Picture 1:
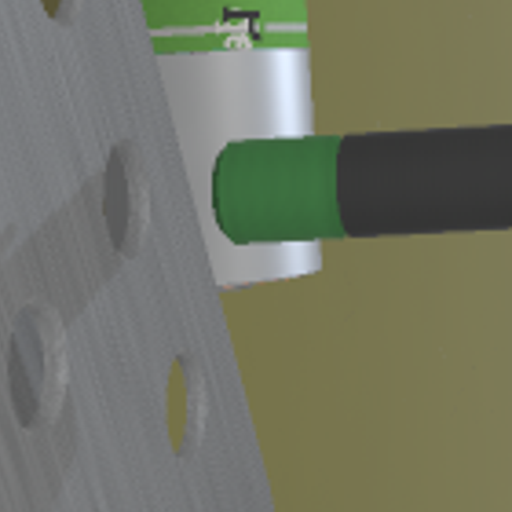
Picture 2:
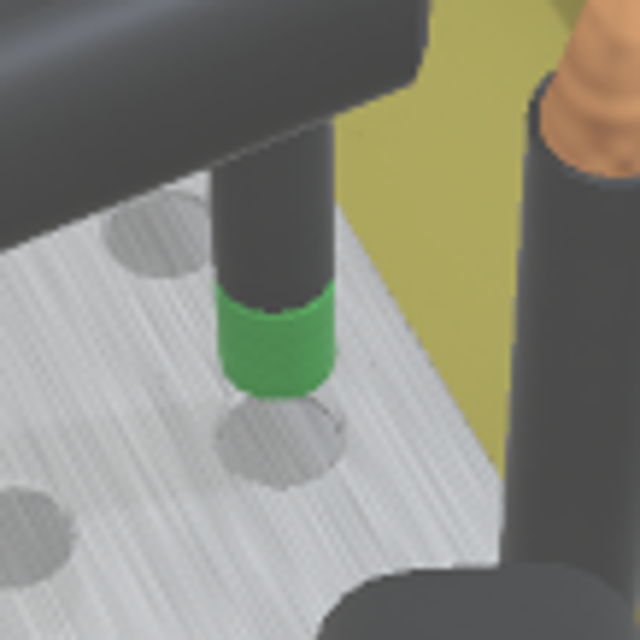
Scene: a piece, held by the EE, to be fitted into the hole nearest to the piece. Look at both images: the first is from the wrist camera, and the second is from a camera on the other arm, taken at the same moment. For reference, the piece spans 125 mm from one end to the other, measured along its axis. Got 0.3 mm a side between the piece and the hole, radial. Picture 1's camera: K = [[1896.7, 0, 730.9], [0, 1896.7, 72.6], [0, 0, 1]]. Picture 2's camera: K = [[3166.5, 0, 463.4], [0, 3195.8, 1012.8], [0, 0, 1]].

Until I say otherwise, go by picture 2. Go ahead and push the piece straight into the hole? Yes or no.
Yes. It's lined up and straight, so push it straight in.
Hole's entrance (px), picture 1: (127, 198)
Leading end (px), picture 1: (225, 193)
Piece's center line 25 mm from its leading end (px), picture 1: (474, 178)
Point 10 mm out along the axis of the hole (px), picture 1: (226, 192)
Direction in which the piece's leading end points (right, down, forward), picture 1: [-1.00, 0.06, 0.06]
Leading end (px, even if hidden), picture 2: (277, 361)
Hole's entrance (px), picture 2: (280, 432)
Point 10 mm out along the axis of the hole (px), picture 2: (277, 360)
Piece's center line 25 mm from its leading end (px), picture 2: (270, 160)
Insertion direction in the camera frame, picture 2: [-0.03, 0.47, 0.88]
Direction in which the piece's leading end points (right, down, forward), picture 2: [-0.03, 0.47, 0.88]
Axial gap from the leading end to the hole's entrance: 10 mm
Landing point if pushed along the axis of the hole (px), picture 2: (280, 432)
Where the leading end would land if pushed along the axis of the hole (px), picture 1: (127, 198)
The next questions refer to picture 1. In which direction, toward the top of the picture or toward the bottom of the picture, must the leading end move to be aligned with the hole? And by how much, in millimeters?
0 mm
